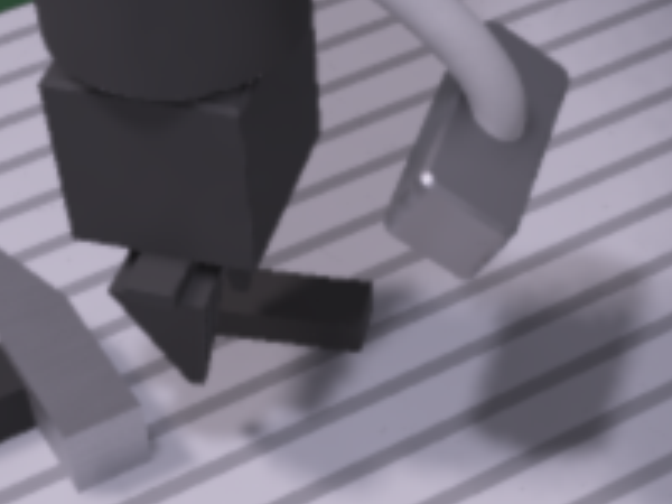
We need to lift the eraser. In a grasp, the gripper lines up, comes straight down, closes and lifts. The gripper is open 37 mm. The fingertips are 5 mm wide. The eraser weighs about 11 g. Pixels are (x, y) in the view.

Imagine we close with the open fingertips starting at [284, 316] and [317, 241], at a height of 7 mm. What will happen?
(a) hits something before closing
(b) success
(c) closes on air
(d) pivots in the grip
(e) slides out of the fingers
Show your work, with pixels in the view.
Way in: a finger hits the eraser at [273, 312].
Answer: a
